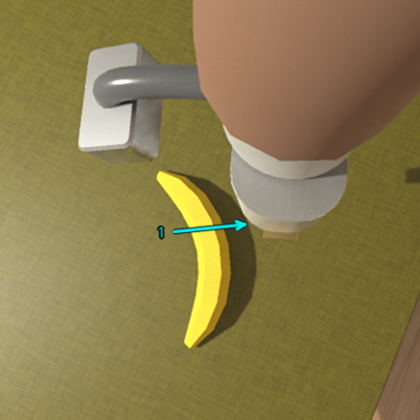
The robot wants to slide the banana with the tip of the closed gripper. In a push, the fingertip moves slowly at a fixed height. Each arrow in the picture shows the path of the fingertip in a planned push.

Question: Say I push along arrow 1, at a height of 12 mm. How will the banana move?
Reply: It slides, and turns clockwise by about 40° (seen from above).
